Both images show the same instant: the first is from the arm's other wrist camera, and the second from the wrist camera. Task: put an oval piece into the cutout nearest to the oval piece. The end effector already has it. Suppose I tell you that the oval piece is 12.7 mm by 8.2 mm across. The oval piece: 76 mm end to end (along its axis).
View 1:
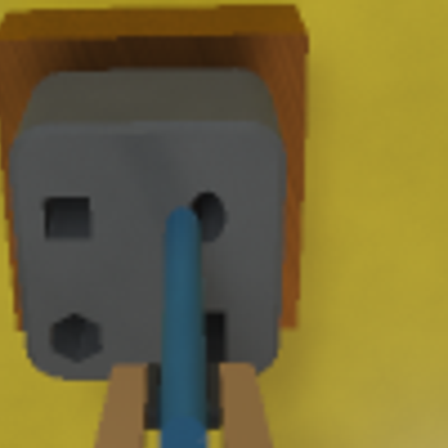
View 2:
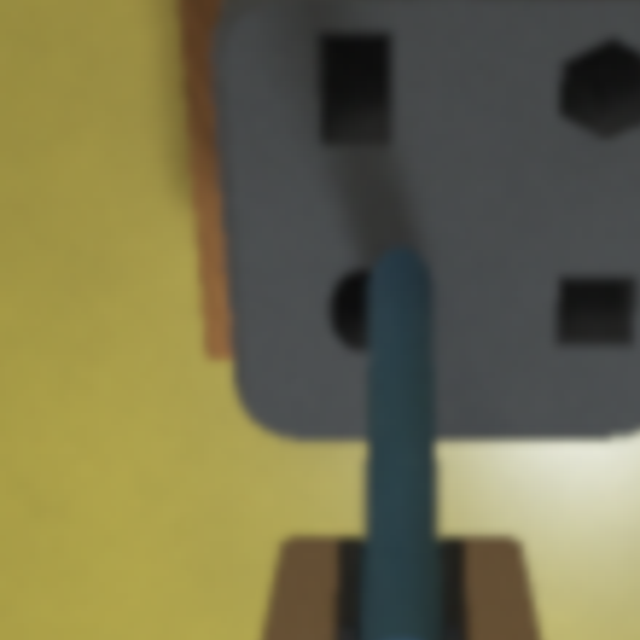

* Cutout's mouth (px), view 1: [206, 217]
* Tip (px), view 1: [182, 232]
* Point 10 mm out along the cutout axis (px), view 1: [207, 238]
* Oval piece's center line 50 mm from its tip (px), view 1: [183, 355]
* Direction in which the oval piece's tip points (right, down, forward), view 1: [0.07, -0.37, 0.93]
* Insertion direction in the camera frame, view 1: [0.07, -0.37, 0.93]
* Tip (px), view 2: [401, 288]
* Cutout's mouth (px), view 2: [360, 311]
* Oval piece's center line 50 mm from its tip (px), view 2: [401, 519]
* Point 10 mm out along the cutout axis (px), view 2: [359, 350]
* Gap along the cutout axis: 0.1 mm
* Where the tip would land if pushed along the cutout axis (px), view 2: [401, 288]
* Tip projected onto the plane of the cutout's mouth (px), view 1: [182, 232]
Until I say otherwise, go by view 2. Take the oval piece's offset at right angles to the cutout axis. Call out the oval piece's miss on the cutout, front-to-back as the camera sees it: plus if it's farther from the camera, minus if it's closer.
-3.7 mm
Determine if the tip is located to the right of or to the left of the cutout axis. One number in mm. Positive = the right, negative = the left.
+5.4
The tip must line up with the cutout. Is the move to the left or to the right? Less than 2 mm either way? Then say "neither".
Left
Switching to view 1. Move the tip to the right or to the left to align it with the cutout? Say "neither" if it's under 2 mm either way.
Right
